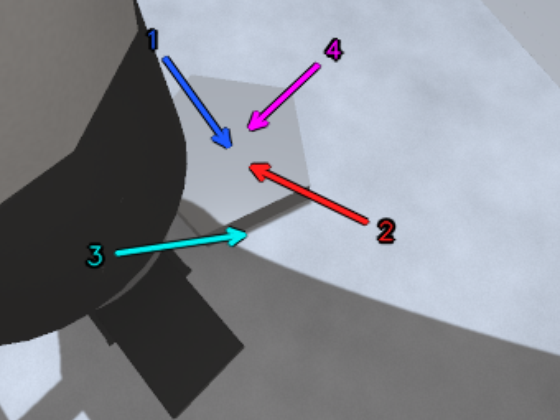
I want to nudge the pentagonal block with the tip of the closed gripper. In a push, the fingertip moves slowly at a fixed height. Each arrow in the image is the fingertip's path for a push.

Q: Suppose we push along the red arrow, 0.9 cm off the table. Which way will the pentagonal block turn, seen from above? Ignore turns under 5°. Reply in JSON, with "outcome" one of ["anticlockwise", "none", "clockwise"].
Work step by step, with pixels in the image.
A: The push goes from [365, 221] to [252, 167].
In the image, it goes mostly left.
The center of mass is at [227, 152].
The push's line passes through the center of mass.
Pushing left, through the center of mass, slides it with almost no turn.
Answer: {"outcome": "none"}
